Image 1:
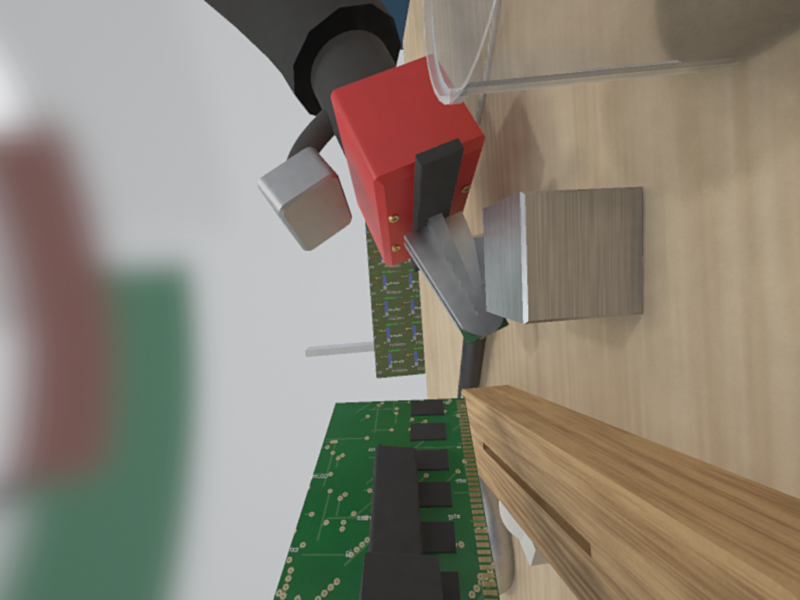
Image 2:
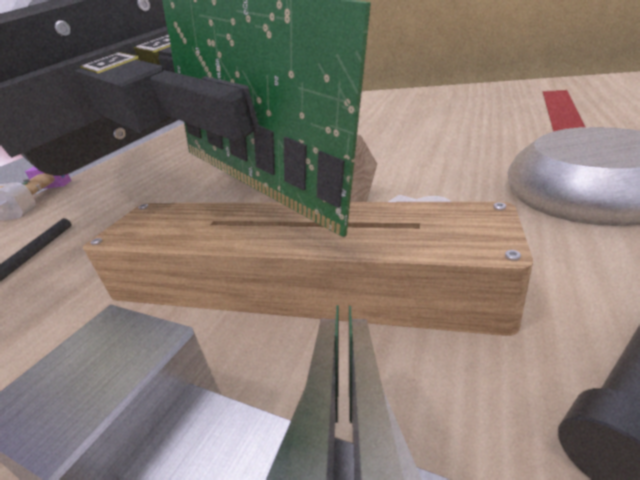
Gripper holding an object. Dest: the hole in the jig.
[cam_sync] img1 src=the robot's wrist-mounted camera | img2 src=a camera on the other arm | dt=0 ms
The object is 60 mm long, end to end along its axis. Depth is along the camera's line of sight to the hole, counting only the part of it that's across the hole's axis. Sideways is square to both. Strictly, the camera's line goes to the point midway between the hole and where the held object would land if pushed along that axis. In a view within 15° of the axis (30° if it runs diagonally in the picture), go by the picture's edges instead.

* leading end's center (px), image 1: [479, 479]
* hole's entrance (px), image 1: [520, 481]
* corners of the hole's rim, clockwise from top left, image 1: [482, 441], [590, 543], [591, 558], [483, 449]
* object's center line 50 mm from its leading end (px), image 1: [337, 482]
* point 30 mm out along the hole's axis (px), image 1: [444, 491]
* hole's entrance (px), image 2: [306, 224]
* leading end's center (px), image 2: [255, 187]
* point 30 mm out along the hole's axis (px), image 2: [293, 151]
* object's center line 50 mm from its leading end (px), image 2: [244, 29]
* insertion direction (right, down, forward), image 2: [0.14, 0.84, 0.52]
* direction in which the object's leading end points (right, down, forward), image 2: [-0.04, 0.81, 0.59]
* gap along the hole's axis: 20.2 mm
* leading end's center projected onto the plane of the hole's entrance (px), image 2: [266, 235]
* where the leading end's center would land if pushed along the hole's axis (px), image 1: [534, 472]
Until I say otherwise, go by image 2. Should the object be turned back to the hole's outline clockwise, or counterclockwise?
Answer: counterclockwise
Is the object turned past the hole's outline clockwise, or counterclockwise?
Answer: clockwise
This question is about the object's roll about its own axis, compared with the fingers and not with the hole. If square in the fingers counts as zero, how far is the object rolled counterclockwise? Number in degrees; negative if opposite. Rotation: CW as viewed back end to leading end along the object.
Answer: -1
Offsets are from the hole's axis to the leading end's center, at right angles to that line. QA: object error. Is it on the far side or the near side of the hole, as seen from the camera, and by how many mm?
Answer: Near side, 2.1 mm
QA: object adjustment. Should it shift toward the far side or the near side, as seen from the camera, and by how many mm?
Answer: Far side, 2.1 mm
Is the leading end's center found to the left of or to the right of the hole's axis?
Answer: left
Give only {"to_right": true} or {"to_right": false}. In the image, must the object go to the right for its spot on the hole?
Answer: {"to_right": true}
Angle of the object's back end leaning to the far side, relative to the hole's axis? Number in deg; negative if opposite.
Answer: -6
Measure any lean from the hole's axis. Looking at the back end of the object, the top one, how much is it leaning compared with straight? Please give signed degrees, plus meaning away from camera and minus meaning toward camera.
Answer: -6°
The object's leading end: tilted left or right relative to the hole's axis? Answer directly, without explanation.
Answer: left
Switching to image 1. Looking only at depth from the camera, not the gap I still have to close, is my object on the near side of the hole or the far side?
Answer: It's on the near side.
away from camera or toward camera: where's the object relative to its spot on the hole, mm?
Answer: toward camera, 16.1 mm
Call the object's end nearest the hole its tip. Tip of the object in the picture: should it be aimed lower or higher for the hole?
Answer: higher
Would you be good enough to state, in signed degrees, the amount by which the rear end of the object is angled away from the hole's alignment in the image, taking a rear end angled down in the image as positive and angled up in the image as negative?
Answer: -6°
